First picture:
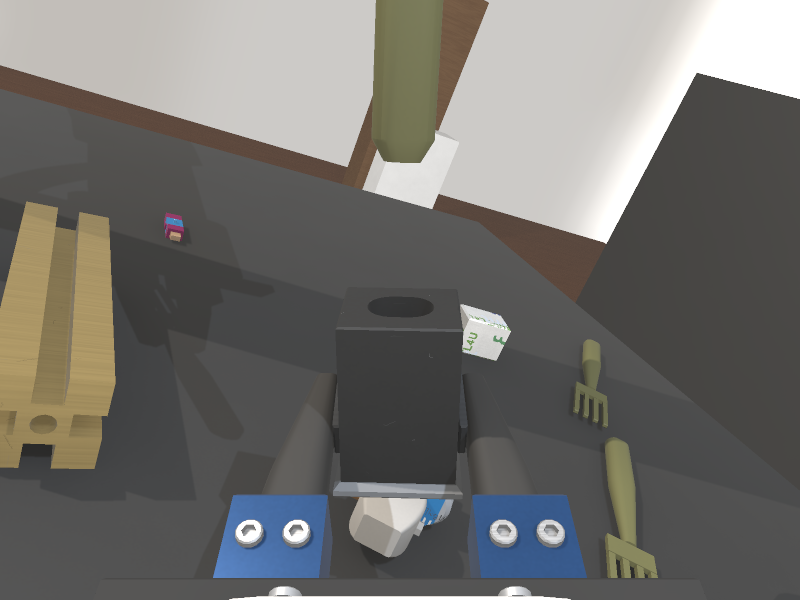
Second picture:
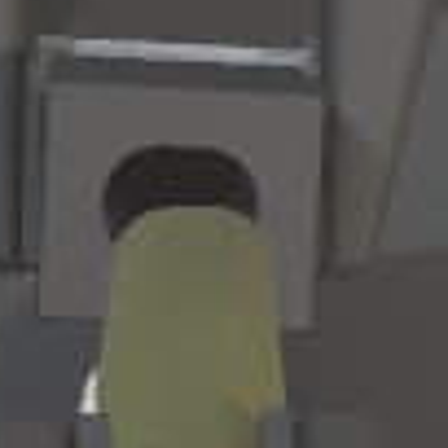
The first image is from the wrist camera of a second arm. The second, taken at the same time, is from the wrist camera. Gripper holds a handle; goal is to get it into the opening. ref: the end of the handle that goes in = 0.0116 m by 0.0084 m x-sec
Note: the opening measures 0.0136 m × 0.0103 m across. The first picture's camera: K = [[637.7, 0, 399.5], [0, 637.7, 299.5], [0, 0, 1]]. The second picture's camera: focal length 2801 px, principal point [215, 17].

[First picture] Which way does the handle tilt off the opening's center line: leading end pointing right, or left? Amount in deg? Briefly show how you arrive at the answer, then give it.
Leading end at [402, 161]
20 mm back along its center line: [407, 45]
If it were straight, that would be at [403, 45]
The difference has a component of 4.5 px right
At about 5.74 px/mm, that's 4.5 / 5.74 = 0.8 mm
Its rear end leans asin(0.8 / 20) = 2° that way, so its leading end points left
=> 2 deg left
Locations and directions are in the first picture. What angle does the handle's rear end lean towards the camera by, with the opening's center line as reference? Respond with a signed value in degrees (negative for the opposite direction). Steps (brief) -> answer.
If it were straight, the handle would be seen about 79° from end-on
It's seen about 85° from end-on
Its rear end leans 85 - 79 = 6° away from the camera, so its leading end points towards the camera
=> -6
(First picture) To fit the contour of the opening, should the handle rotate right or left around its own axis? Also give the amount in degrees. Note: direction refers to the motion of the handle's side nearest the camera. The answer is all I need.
4 deg left
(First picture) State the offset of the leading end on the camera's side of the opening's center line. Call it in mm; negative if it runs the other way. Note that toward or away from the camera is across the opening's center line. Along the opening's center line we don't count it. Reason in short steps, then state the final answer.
Leading end at [402, 161], opening at [400, 306]
Gap along the axis ≈ 29.3 mm
Pushed straight in, it lands at [400, 306]
Its miss has a component of 0.1 px away from the camera
Scale that way ≈ 1.98 px/mm
Offset = 0.1 / 1.98 = 0.1 mm
=> -0.1
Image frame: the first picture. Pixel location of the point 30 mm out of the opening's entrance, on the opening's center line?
[402, 157]
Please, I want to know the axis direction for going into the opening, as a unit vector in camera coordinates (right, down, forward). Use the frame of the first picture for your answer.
[-0.01, 0.92, 0.39]
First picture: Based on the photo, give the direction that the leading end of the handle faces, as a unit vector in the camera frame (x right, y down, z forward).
[-0.05, 0.95, 0.30]
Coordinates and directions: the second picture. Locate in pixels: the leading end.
[193, 250]
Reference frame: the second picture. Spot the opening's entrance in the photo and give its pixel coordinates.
[180, 206]
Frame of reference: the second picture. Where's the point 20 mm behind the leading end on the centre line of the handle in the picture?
[191, 315]
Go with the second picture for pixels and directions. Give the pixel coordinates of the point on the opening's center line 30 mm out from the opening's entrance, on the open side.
[193, 251]
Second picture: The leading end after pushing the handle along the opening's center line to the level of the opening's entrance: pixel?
[180, 207]
